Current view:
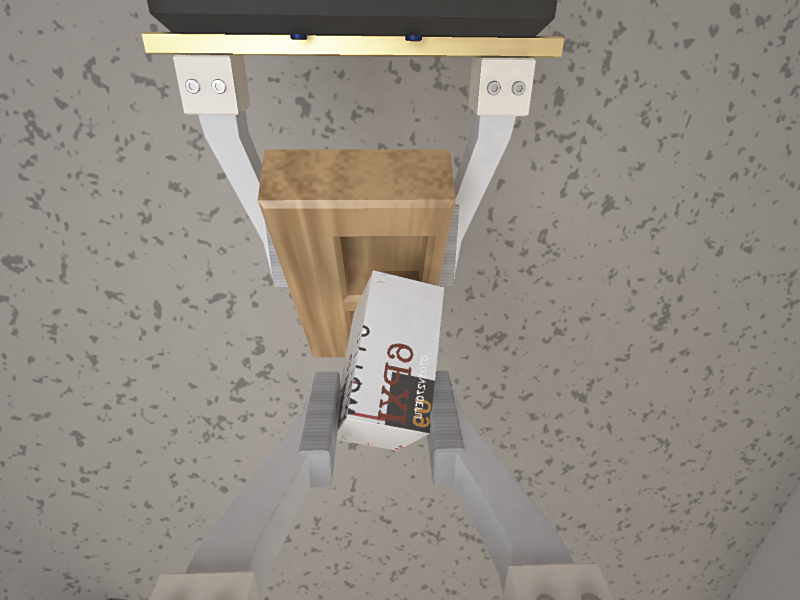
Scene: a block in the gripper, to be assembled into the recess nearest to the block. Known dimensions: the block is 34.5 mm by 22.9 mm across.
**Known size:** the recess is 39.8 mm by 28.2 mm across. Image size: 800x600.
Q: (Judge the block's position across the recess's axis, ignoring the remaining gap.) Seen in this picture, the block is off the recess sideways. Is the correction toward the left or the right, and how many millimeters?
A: Toward the left, 3.5 mm
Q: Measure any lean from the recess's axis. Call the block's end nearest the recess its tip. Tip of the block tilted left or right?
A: Right
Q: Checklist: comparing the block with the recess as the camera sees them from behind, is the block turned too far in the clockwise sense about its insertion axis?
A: Yes
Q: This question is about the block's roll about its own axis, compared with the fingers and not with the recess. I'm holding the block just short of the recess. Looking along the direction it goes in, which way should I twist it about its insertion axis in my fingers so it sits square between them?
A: Counterclockwise
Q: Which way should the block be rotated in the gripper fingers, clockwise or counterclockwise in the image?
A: Counterclockwise
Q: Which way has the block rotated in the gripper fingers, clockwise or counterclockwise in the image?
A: Clockwise
